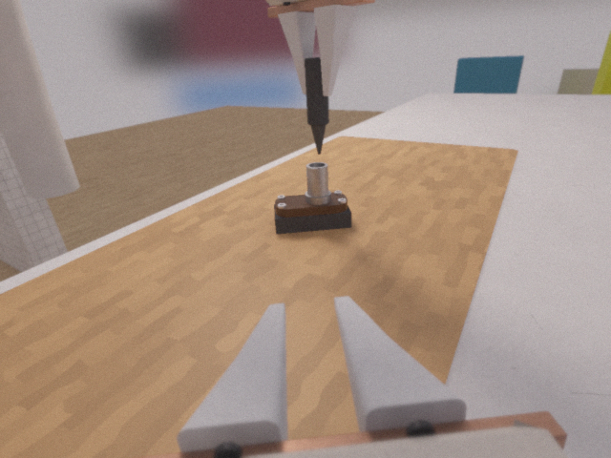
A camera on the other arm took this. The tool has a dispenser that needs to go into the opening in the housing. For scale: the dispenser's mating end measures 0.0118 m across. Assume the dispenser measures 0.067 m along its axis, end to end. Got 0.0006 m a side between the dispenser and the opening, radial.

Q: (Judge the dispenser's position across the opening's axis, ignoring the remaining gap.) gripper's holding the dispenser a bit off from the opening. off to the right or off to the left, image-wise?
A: to the right
